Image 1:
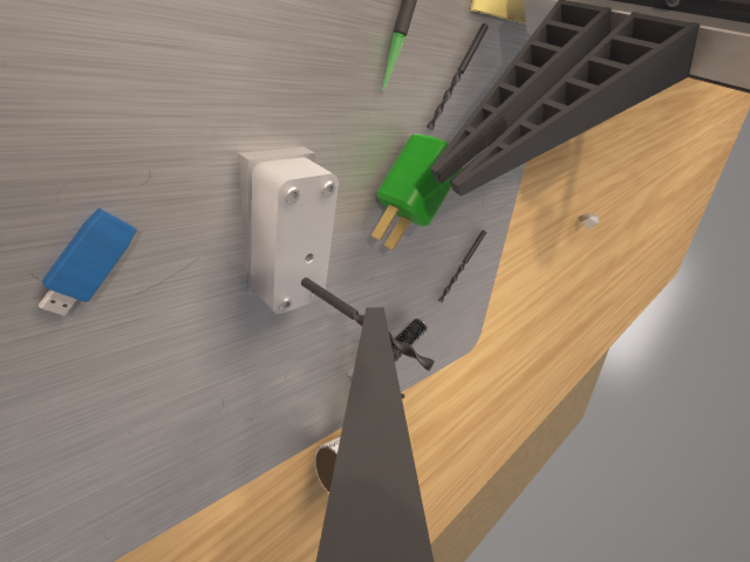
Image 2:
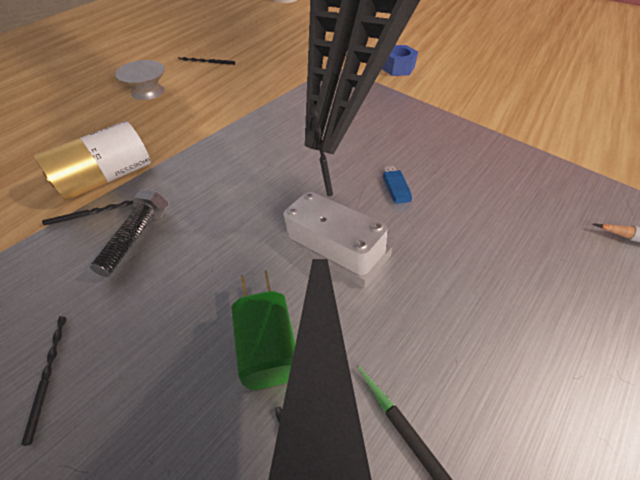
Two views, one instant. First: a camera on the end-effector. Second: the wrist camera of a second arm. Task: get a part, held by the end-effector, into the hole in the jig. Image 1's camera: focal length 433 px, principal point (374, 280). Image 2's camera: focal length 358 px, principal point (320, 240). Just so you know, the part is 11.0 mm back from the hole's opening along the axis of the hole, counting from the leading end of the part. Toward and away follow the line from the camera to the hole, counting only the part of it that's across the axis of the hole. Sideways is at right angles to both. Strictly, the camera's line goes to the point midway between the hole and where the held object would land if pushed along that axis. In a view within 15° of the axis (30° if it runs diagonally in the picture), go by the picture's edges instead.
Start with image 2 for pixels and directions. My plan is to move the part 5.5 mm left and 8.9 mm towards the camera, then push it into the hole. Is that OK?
Not yet. Swing the part's tail end 4.7° right and 6.0° away from the camera, pivoting on its leading end. Then make that move, and slide it straight in.
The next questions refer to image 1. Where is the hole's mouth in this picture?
(309, 258)
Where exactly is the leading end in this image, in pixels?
(303, 281)
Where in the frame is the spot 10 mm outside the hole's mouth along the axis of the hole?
(323, 269)
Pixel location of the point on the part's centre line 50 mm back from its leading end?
(404, 348)
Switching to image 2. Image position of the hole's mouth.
(322, 219)
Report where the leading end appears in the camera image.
(330, 194)
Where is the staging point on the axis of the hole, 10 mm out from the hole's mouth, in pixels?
(321, 206)
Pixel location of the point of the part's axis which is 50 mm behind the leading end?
(315, 122)
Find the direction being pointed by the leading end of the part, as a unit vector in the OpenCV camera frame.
[0.16, 0.59, 0.79]
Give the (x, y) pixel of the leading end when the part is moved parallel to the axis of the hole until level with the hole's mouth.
(331, 208)
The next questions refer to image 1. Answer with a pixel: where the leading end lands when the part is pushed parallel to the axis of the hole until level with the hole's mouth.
(288, 267)
